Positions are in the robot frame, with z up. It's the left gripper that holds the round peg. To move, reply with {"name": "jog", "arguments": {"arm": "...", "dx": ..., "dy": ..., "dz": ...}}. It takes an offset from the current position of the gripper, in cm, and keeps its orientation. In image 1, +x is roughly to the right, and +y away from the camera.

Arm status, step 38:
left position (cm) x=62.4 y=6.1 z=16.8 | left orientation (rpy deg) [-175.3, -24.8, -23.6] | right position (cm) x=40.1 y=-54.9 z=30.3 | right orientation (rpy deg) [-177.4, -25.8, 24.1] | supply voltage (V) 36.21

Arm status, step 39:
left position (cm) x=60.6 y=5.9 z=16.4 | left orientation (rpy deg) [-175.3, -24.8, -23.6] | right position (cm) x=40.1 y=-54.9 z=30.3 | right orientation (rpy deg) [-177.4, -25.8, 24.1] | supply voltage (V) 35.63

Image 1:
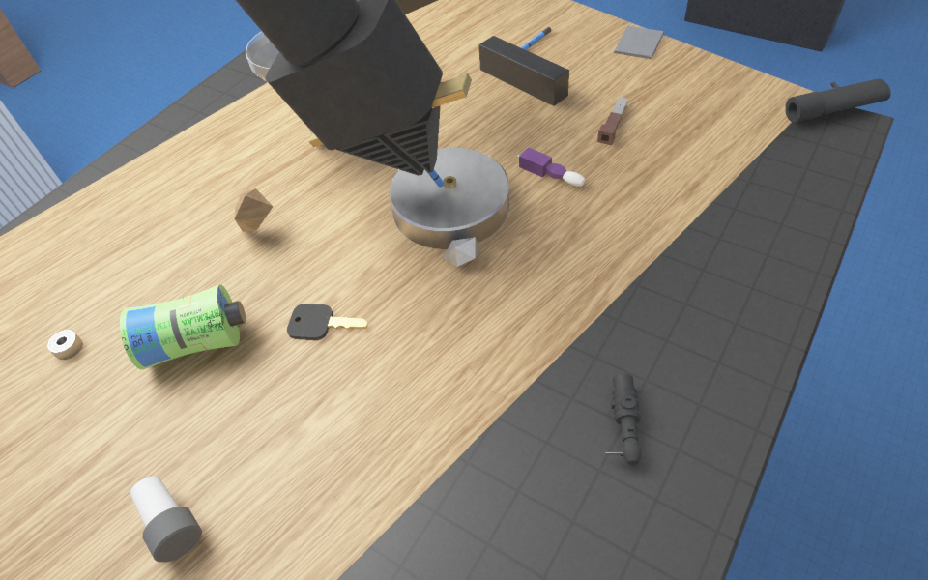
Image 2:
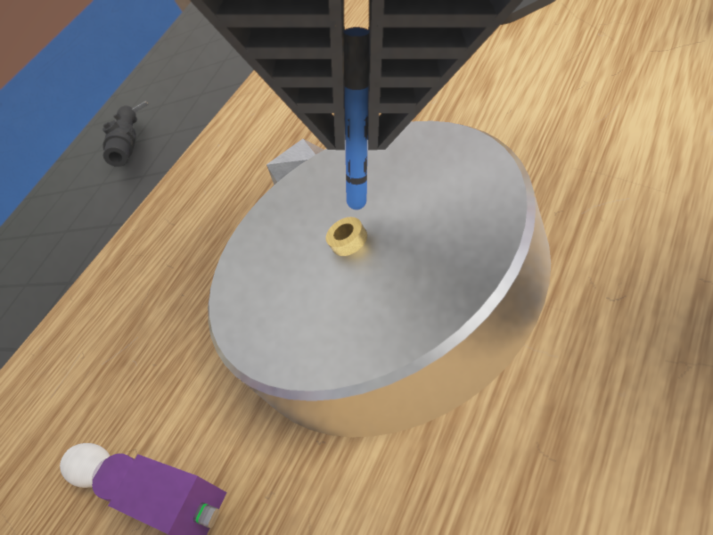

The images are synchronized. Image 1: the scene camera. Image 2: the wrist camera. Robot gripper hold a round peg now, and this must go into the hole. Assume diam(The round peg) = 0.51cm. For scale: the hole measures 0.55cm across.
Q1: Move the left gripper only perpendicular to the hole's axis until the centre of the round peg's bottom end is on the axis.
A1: {"name": "jog", "arguments": {"arm": "left", "dx": 0.6, "dy": 0.5, "dz": 0.0}}
